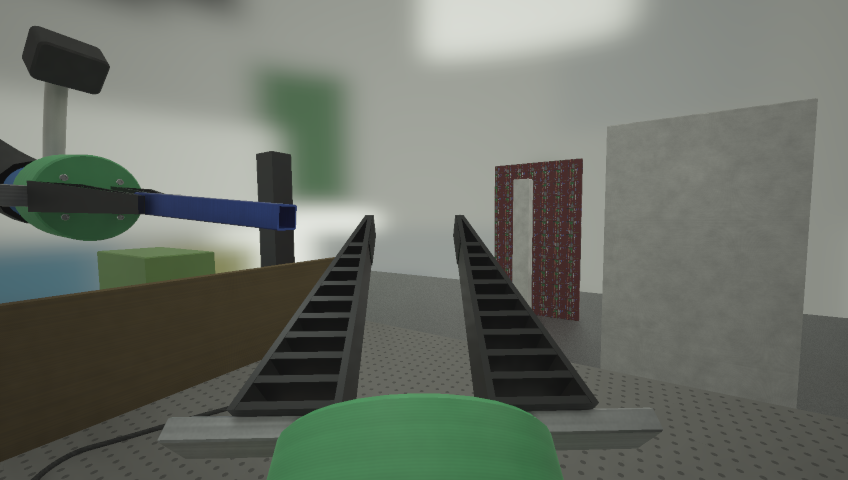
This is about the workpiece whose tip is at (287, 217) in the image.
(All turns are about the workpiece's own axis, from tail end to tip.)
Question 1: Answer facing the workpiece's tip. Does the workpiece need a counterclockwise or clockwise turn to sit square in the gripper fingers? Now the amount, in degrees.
0°
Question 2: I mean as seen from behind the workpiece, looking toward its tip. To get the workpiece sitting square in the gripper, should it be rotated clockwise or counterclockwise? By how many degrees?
0°
